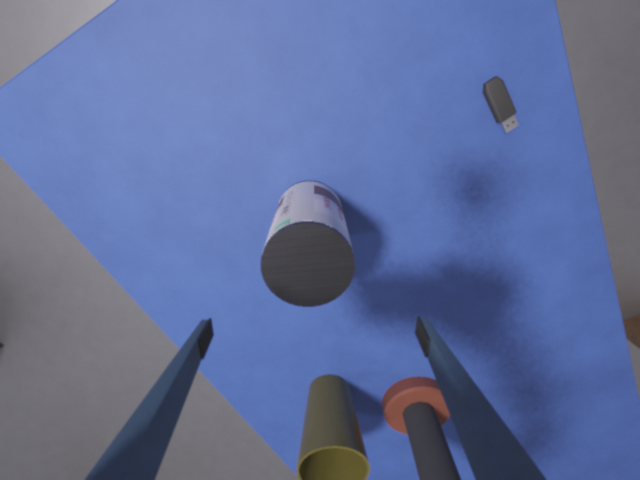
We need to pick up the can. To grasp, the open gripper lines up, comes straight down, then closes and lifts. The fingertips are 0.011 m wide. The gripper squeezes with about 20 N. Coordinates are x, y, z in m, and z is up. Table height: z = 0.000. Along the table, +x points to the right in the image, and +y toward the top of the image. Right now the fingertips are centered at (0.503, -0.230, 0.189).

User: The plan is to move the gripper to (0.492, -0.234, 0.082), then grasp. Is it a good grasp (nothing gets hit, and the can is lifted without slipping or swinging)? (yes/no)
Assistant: yes

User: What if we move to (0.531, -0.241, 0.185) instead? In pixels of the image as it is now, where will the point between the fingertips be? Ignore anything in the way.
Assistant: (368, 338)

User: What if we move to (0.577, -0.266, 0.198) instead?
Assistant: (456, 391)

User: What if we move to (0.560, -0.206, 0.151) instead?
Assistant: (411, 249)

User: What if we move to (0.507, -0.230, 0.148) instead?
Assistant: (320, 284)

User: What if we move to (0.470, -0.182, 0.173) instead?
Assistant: (248, 227)

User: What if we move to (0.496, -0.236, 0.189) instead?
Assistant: (300, 334)

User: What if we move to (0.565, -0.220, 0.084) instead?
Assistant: (393, 230)

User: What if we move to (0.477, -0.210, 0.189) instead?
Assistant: (260, 292)
